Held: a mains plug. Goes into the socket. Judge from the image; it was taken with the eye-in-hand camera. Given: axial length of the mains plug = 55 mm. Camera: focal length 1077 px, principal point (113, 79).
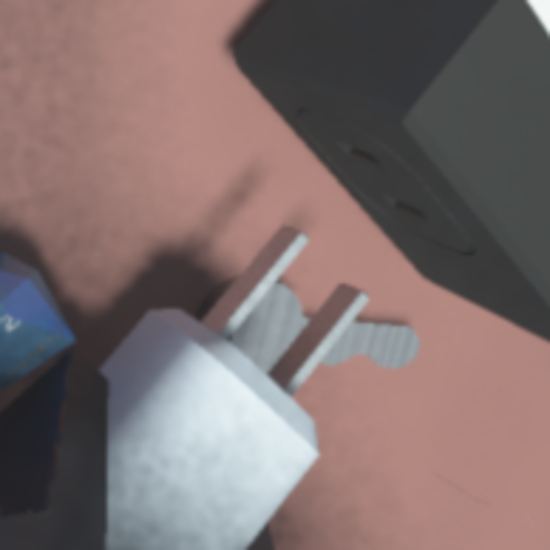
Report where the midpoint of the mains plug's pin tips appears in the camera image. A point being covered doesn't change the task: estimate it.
(326, 260)
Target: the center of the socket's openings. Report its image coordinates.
(383, 182)
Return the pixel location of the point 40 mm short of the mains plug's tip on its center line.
(139, 489)
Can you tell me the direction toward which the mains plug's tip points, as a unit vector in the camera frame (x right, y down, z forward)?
[0.66, -0.73, 0.18]
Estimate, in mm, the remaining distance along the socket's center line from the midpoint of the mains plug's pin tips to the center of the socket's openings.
13.6 mm
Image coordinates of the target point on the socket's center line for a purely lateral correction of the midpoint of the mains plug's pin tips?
(324, 256)
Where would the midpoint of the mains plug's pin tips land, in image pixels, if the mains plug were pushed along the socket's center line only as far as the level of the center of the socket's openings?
(385, 185)
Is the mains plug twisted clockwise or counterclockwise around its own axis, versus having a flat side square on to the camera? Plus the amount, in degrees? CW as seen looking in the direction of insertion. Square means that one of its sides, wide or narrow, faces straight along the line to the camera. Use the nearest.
clockwise, 28 degrees
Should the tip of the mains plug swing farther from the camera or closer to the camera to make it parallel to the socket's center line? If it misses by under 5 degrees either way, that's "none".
none
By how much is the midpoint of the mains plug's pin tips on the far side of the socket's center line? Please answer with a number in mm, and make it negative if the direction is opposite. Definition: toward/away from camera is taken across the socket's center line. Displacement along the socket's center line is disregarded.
+0.9
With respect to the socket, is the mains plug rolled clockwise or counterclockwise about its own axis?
counterclockwise
